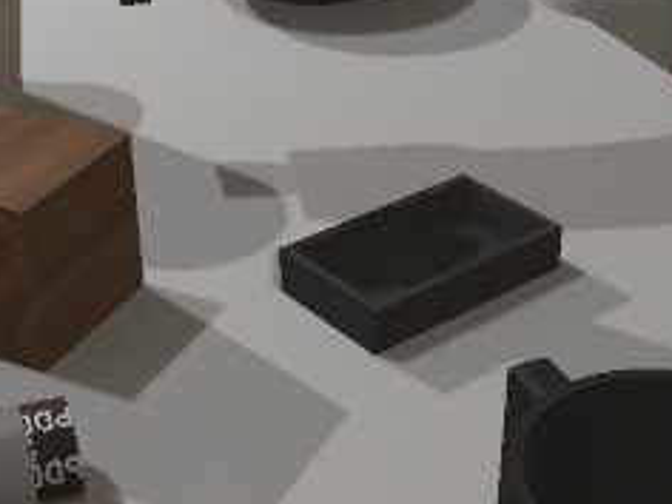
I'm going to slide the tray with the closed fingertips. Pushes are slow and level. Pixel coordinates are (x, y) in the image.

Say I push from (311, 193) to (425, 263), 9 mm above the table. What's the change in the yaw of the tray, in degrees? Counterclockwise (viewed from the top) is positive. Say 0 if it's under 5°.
0
